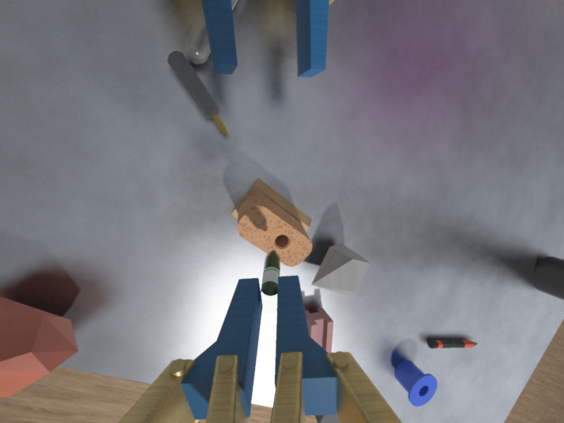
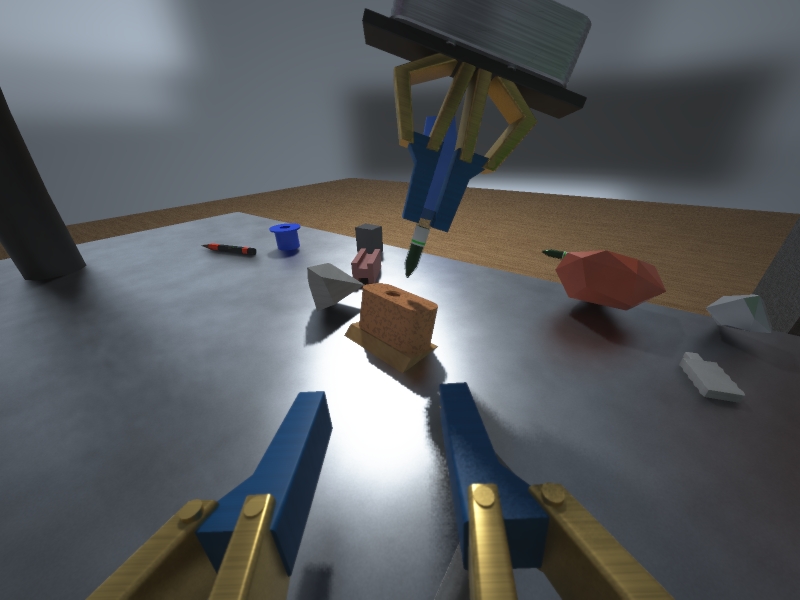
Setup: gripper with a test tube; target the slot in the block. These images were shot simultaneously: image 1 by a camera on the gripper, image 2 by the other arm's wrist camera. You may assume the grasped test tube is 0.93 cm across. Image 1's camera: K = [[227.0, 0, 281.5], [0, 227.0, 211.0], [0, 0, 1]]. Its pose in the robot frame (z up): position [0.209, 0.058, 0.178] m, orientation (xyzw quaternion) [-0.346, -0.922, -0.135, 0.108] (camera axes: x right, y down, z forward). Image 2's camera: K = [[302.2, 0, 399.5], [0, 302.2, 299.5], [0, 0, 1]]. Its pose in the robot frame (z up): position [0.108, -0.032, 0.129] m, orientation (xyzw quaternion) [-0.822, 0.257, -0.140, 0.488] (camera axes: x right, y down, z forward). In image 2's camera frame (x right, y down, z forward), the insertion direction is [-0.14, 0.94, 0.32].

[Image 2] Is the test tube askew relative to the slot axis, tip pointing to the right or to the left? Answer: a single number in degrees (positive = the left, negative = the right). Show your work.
Tip at (407, 277)
30 mm back along its center line: (421, 234)
If it were straight, that would be at (413, 232)
The difference has a component of 7.2 px to the right
At about 1.55 px/mm, that's 7.2 / 1.55 = 4.6 mm
Its back end leans asin(4.6 / 30) = 9° that way, so its tip points to the left
Answer: 9
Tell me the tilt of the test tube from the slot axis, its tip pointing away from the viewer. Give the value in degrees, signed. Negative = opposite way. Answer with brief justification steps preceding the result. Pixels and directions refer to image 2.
If it were straight, the test tube would be seen about 76° from end-on
It's seen about 77° from end-on
Its back end leans 77 - 76 = 1° away from the viewer, so its tip points toward the viewer
Answer: -1
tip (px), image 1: (273, 251)
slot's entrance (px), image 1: (282, 241)
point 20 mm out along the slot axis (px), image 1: (286, 257)
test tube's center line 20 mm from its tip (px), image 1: (271, 270)
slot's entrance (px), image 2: (393, 293)
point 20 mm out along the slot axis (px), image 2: (397, 265)
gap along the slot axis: 12.9 mm
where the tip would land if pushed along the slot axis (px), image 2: (404, 295)
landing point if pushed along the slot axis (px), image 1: (271, 241)
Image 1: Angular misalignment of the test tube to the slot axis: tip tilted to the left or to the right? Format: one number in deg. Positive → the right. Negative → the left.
9
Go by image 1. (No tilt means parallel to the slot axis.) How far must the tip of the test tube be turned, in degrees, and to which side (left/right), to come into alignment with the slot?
9 degrees, left
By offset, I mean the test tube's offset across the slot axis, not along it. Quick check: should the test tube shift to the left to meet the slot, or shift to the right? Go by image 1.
It should shift to the right.
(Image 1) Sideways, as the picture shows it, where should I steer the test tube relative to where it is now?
Further right
